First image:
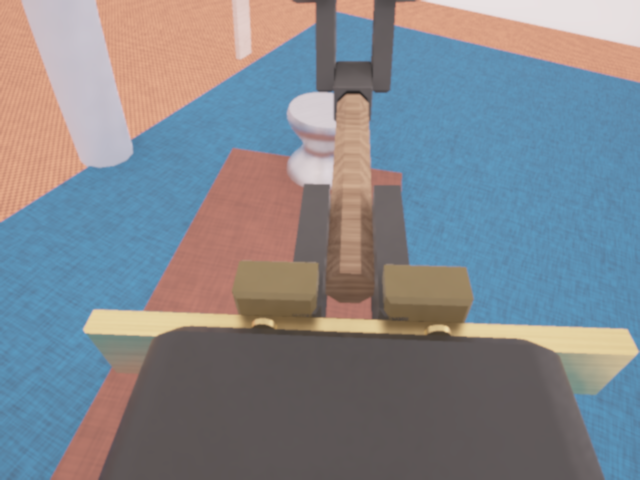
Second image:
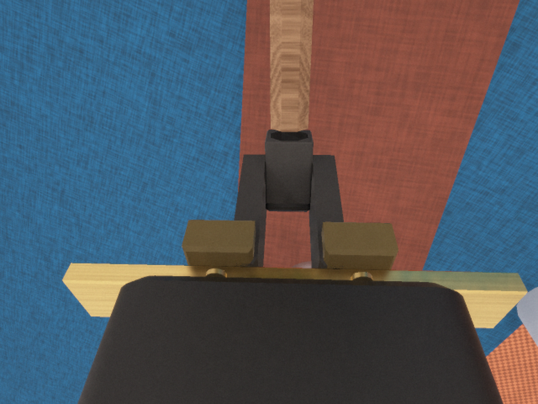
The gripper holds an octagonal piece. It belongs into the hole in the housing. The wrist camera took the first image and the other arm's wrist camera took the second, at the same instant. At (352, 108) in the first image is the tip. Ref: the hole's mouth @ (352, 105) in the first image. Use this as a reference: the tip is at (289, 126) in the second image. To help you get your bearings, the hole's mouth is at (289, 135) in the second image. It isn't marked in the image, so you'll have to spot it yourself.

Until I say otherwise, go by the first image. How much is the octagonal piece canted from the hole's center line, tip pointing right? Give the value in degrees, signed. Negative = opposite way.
0
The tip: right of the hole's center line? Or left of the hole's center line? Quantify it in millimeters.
0.0 mm
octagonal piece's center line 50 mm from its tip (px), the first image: (351, 187)
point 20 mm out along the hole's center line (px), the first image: (352, 131)
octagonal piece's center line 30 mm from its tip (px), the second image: (291, 24)
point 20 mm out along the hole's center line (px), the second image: (290, 71)
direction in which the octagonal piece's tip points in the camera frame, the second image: [0.01, 0.89, 0.45]
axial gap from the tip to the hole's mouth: 3.0 mm
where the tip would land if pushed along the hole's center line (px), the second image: (289, 135)
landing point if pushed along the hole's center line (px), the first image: (352, 105)
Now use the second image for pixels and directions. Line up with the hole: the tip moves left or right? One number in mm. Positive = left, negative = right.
0.0
